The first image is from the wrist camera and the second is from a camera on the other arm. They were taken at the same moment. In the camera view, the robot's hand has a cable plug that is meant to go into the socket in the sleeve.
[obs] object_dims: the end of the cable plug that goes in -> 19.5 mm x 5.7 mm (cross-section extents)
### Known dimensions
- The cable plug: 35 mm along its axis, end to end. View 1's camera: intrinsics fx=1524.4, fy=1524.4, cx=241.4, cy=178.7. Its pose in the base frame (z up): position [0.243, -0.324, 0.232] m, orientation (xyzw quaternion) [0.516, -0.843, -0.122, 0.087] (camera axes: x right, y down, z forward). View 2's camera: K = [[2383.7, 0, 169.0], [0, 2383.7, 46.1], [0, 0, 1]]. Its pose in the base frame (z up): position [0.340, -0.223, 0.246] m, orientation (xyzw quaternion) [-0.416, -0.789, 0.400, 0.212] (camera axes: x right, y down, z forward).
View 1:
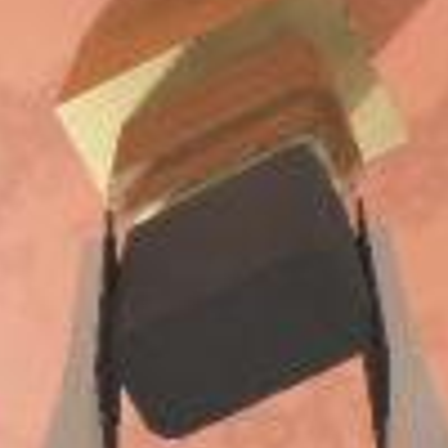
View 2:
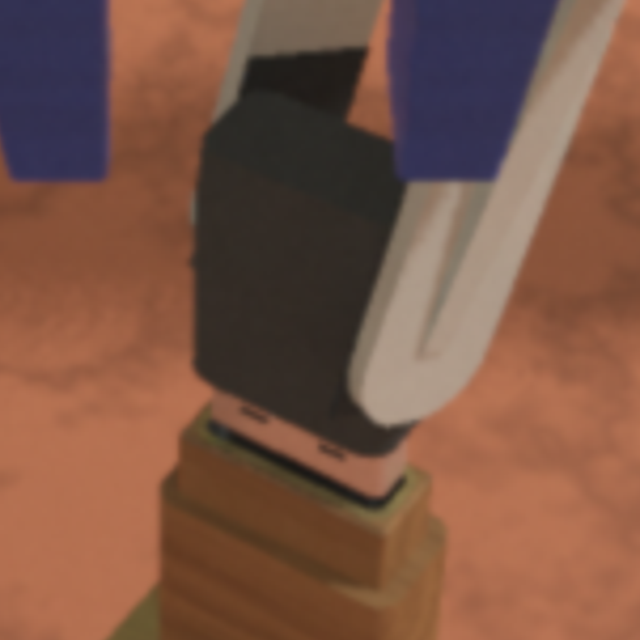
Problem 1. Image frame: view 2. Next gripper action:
It's lined up and straight, so slide it straight in.
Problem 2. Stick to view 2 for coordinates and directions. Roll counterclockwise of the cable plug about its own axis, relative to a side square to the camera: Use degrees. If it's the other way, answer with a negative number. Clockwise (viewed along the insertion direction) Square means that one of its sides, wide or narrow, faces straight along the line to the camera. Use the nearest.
-29
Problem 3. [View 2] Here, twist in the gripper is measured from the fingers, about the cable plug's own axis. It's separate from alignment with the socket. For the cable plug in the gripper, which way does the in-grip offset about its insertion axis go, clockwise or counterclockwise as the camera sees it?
counterclockwise
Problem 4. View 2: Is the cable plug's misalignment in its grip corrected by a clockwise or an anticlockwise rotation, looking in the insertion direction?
Clockwise
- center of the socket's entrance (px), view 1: (237, 205)
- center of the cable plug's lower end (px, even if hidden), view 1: (235, 211)
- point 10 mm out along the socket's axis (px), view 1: (239, 236)
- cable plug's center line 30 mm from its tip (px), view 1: (239, 321)
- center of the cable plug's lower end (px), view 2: (306, 440)
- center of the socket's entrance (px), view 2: (304, 452)
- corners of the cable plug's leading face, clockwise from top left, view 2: (237, 383), (409, 465), (380, 501), (206, 416)
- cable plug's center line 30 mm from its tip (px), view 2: (320, 201)
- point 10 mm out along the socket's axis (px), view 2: (308, 377)
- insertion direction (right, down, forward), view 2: [0.00, 0.81, 0.59]
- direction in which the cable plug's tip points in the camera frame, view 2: [-0.01, 0.81, 0.59]
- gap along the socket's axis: 0.0018 m
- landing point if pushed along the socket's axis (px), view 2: (306, 454)
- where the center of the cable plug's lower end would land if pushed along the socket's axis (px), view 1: (235, 205)
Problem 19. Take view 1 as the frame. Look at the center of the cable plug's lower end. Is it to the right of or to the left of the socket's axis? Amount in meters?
left, 0.0002 m
